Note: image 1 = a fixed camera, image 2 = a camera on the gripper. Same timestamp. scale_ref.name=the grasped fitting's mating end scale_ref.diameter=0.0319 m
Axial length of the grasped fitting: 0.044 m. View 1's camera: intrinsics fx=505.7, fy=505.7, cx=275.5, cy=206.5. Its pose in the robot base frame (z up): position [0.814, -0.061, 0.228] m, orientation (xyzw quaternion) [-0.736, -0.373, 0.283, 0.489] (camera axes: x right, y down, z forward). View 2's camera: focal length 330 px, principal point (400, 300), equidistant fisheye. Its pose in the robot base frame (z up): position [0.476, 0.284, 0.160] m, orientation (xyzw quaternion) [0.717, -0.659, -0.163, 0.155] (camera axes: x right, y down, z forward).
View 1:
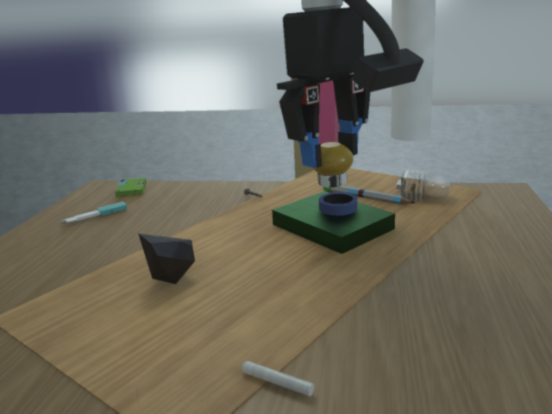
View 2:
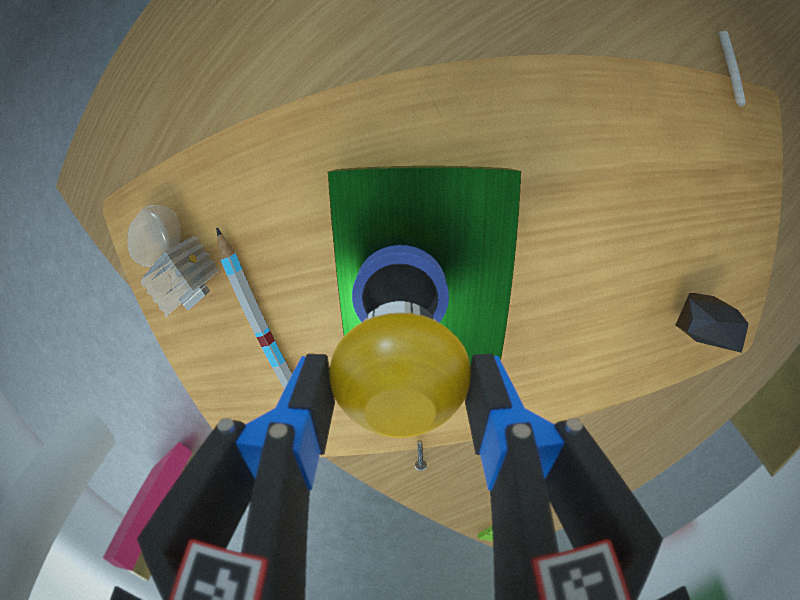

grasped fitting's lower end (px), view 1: (332, 183)
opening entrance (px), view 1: (337, 198)
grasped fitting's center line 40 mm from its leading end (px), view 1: (330, 147)
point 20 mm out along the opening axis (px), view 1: (337, 181)
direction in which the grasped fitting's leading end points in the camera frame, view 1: [0.09, 0.93, 0.36]
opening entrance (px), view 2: (400, 299)
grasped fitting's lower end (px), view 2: (400, 334)
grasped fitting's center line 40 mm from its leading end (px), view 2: (400, 406)
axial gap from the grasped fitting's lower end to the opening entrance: 17 mm
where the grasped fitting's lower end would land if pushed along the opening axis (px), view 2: (401, 314)
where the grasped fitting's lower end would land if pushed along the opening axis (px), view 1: (332, 197)
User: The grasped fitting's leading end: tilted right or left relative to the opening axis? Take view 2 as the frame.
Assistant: left
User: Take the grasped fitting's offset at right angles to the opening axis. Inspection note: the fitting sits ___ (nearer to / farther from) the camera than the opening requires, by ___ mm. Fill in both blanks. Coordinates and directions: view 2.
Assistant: Farther from, 8 mm
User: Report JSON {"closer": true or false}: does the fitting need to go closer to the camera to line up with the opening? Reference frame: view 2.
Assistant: {"closer": true}
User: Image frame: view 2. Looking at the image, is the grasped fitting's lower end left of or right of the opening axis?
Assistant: right
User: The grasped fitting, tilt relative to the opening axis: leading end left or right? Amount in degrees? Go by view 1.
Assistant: right, 2°
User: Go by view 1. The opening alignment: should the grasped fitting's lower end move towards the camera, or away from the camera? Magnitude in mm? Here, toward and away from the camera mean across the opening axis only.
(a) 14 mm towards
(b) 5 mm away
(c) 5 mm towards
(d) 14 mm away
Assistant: c
